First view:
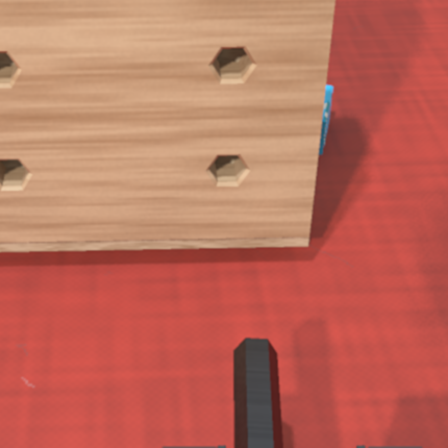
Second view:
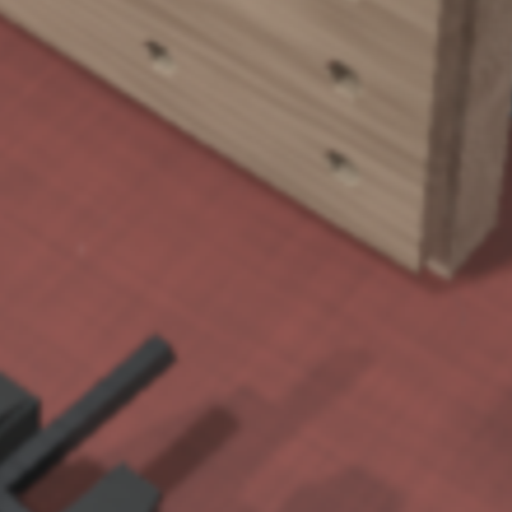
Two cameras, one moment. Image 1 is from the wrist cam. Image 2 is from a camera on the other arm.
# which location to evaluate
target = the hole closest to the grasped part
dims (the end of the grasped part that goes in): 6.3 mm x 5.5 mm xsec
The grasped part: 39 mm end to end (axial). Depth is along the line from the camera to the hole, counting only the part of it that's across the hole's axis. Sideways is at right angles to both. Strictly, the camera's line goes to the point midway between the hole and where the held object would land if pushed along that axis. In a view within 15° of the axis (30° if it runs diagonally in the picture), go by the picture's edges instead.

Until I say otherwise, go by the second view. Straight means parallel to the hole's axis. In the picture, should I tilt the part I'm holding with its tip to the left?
Yes
